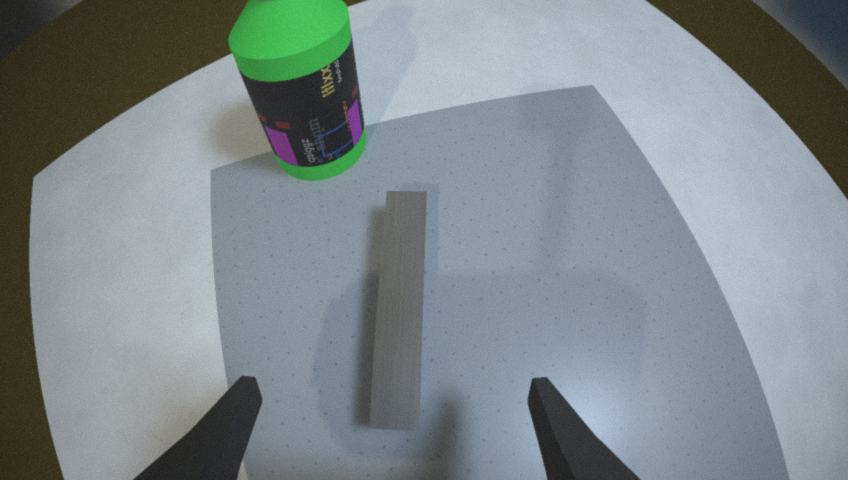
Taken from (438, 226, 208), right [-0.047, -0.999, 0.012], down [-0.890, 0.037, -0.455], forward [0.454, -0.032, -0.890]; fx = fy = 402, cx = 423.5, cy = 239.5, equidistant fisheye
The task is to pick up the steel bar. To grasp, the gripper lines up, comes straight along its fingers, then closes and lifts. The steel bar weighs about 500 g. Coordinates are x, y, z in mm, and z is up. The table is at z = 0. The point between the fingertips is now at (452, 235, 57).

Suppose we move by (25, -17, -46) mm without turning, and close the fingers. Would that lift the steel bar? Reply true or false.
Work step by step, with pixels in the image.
Open fingertips: (327, 350) and (532, 347)
Their height above the table: 10 mm
Way in: clear.
The fingers overlap it by 28 mm from their tips.
Width at the pads: 25 mm
Once gripped, the pads press on it head-on.
Weight: about 500 g
Center of mass: (401, 306)
The pads can hold that.
Answer: true
